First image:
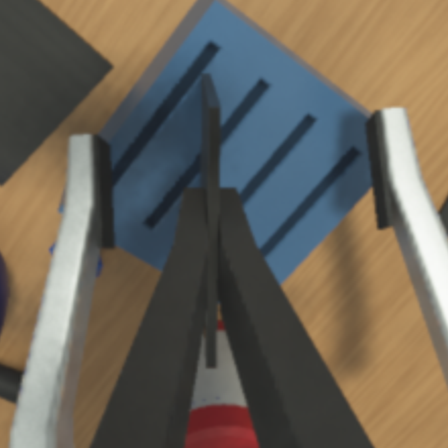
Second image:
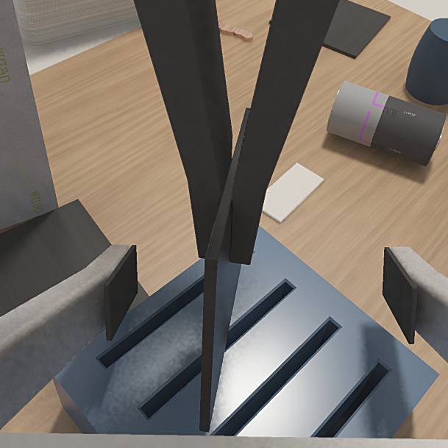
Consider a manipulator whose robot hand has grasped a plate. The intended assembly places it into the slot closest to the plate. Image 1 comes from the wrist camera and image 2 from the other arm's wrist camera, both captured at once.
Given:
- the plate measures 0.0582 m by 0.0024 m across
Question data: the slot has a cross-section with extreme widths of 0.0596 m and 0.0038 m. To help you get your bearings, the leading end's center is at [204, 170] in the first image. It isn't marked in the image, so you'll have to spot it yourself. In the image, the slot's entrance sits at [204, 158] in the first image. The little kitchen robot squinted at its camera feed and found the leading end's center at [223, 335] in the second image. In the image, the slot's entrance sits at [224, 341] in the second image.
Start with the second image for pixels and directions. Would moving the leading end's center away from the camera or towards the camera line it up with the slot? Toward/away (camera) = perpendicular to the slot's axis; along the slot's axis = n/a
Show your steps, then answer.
The second image: leading end at [223, 335], slot at [224, 341]
The first image: leading end at [204, 170], slot at [204, 158]
Let g be the gap along the axis, d the offset away from the second image's camera, and s the offset to the right in the second image
s ≈ -0.5 mm
In the second image it looks 1.7 mm out along the axis: 0.46 g + 0.89 d = 1.7
In the first image it looks 3.6 mm out along the axis: 0.42 g - 0.9 d + 0.14 s = 3.6
Solving: g = 6.1 mm, d = -1.2 mm
Answer: Away

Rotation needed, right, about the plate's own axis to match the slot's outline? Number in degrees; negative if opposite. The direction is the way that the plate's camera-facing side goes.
-36

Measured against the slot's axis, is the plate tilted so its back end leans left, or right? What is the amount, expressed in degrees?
3 degrees left

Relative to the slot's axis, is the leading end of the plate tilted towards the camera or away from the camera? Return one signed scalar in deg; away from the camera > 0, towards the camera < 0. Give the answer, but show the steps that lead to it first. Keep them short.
If it were straight, the plate would be seen about 28° from end-on
It's seen about 38° from end-on
Its back end leans 38 - 28 = 10° away from the camera, so its leading end points towards the camera
Answer: -10
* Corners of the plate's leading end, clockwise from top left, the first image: [201, 73], [210, 73], [207, 259], [200, 259]
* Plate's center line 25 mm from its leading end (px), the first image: [207, 195]
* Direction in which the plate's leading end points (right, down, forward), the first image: [-0.03, -0.26, 0.97]
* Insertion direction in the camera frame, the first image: [-0.08, -0.42, 0.91]
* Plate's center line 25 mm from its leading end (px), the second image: [227, 274]
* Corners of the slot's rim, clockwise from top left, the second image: [139, 407], [285, 280], [294, 287], [148, 417]
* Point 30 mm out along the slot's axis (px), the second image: [232, 286]
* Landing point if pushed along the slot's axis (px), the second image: [222, 345]
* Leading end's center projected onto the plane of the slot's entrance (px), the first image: [203, 161]

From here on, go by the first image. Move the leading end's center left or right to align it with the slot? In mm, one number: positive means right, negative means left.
0.7
